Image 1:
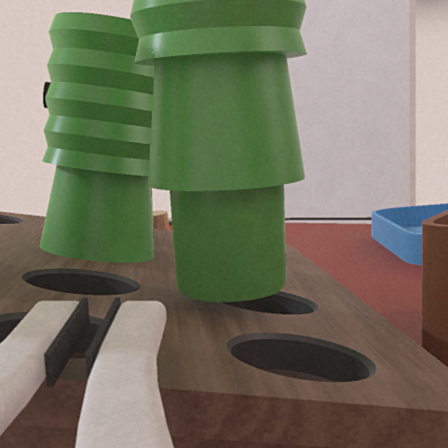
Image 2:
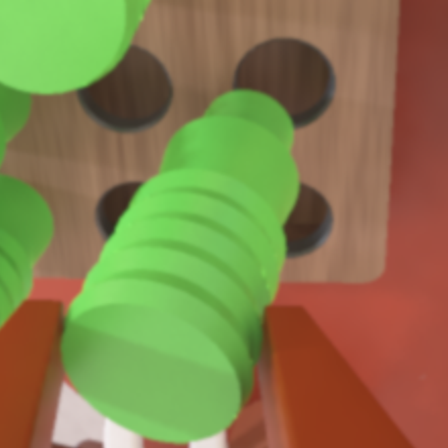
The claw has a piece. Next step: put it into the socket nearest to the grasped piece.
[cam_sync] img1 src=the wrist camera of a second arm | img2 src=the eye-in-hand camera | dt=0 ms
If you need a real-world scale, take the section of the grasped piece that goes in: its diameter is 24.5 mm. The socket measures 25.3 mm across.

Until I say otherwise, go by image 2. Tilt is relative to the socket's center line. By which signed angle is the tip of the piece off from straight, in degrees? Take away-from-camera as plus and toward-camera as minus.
-2.6°
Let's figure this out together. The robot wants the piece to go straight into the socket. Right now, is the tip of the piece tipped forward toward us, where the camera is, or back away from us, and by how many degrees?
Forward toward us, 2.6 degrees.
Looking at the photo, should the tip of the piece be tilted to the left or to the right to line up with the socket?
To the left.
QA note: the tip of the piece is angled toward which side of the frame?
Right
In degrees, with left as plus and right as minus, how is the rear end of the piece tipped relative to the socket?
+10.4°
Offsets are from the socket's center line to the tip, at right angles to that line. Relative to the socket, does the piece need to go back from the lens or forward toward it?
Forward toward the lens, 11 mm.
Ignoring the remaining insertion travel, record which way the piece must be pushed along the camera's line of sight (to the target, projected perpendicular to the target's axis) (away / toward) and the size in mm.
Toward, 11 mm
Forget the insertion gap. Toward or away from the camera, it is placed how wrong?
Too far away from the camera
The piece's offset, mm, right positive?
-9 mm
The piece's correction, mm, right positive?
9 mm
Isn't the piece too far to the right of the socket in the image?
No
